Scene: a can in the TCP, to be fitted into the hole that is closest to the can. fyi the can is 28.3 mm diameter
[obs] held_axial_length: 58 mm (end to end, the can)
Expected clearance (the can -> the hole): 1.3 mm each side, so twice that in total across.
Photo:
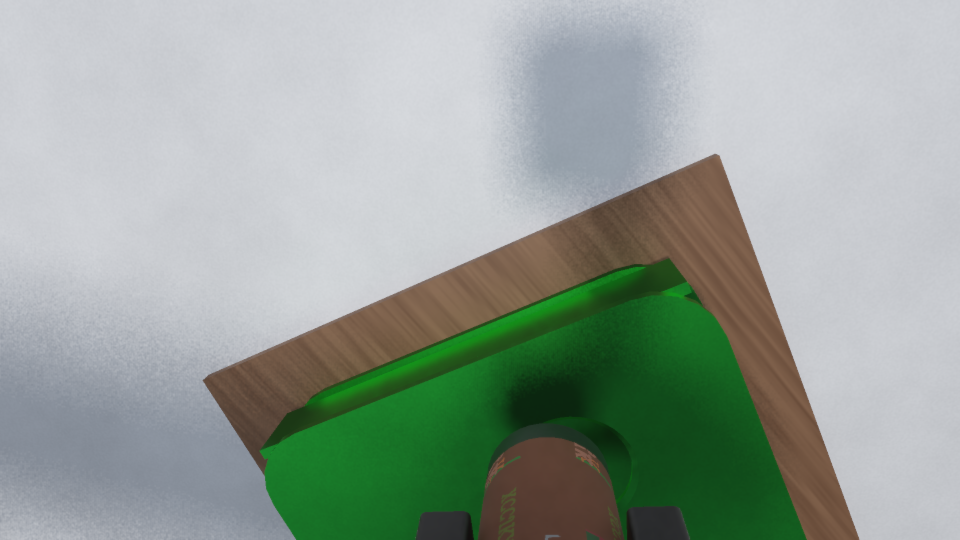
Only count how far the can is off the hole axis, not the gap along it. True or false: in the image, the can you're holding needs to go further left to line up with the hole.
False
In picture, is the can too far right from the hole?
No
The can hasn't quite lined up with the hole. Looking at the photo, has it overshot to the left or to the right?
It has overshot to the left.
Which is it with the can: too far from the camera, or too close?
Too close to the camera, 9.7 mm.
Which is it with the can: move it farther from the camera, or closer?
Move it farther from the camera, 9.7 mm.
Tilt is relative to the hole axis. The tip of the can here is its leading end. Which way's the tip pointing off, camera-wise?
Away from the camera.
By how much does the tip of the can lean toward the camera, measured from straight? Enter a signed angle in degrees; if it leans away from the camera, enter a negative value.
-5°
